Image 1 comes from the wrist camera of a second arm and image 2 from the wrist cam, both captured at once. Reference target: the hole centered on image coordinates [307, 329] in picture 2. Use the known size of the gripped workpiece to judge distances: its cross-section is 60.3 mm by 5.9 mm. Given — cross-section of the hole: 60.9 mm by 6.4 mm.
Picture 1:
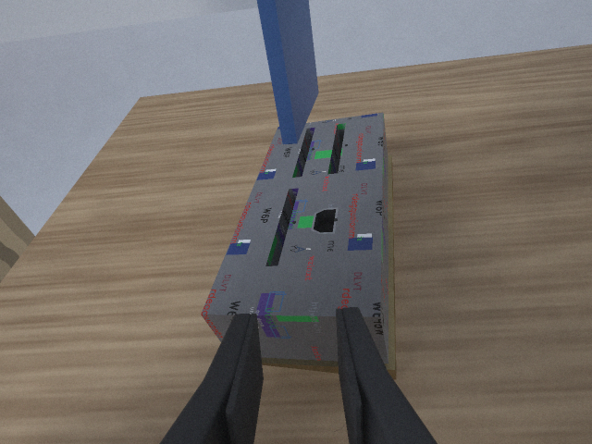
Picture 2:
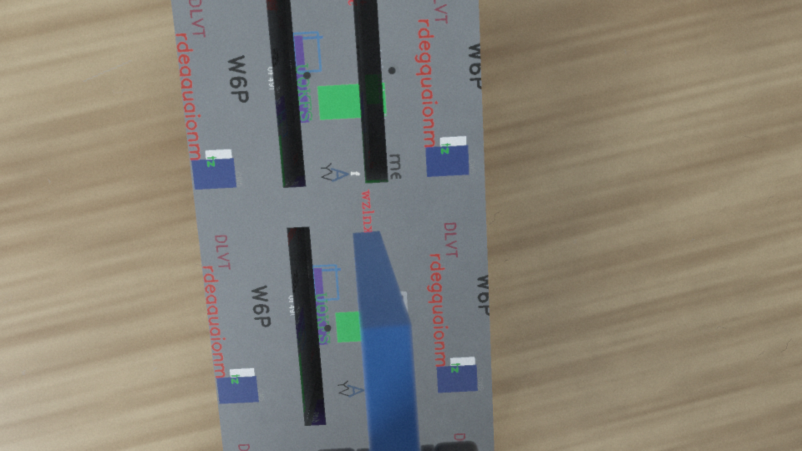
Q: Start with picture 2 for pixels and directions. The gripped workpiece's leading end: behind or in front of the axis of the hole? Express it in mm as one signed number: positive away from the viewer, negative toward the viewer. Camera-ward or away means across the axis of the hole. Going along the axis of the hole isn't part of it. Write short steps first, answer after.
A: Picture 2: leading end at (376, 365), hole at (307, 329)
Picture 1: leading end at (303, 115), hole at (283, 223)
Let g be the gap along the axis, d the offset away from picture 2's camera, and s the offset to the right in picture 2
s ≈ 19.0 mm
In picture 2 it looks 3.2 mm out along the axis: 0.36 g + 0.93 d - 0.1 s = 3.2
In picture 1 it looks 43.1 mm out along the axis: 0.77 g - 0.49 d - 0.42 s = 43.1
Solving: g = 56.0 mm, d = -16.2 mm
Final answer: -16.2
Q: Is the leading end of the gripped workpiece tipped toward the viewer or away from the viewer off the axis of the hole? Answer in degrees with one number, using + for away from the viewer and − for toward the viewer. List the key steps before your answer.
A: If it were straight, the gripped workpiece would be seen about 23° from end-on
It's seen about 16° from end-on
Its rear end leans 23 - 16 = 7° toward the viewer, so its leading end points away from the viewer
Final answer: 7
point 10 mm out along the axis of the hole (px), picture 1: (278, 209)
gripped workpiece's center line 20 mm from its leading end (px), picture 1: (297, 70)
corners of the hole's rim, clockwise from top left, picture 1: (288, 188), (298, 188), (277, 266), (265, 266)
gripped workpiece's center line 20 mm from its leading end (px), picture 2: (380, 392)
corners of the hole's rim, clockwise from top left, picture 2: (286, 227), (309, 226), (326, 424), (304, 426)
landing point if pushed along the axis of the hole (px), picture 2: (383, 288)
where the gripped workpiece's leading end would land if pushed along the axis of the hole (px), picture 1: (326, 207)
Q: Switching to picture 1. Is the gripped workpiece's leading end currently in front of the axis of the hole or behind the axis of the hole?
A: behind
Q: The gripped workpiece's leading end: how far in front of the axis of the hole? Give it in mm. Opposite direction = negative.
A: -2.3
